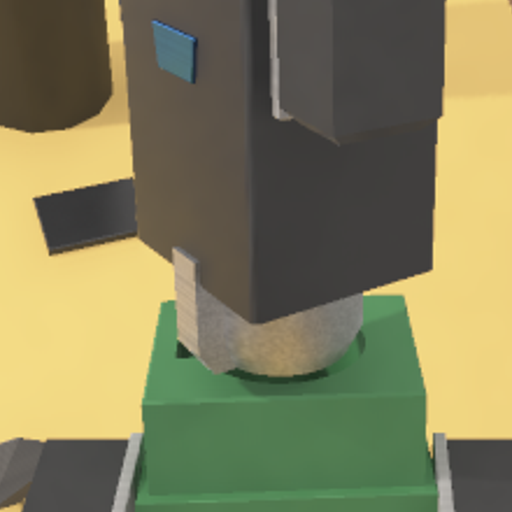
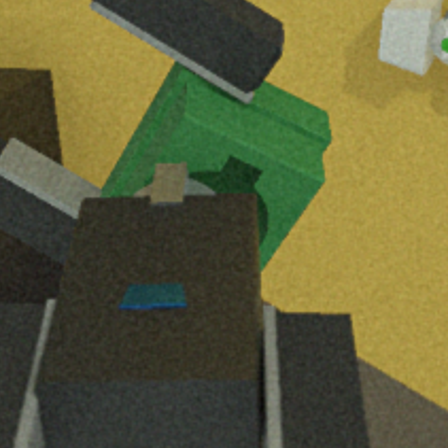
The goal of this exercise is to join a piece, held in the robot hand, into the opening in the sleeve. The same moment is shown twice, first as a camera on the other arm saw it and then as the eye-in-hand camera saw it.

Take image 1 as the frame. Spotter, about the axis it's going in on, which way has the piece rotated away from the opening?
Counterclockwise
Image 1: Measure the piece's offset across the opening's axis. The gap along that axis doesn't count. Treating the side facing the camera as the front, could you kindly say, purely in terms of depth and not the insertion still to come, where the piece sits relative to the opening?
In front of it
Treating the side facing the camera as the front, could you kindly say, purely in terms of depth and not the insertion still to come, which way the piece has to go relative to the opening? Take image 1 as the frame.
Toward the back
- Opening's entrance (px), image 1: (283, 342)
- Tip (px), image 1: (283, 342)
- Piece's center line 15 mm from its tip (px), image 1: (280, 227)
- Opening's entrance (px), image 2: (209, 221)
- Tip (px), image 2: (178, 217)
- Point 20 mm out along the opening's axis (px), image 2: (207, 292)
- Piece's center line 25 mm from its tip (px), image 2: (168, 309)
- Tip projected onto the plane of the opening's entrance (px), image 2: (179, 207)
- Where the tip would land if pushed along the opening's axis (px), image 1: (283, 365)
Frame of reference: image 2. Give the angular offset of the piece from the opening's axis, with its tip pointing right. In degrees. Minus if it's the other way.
1
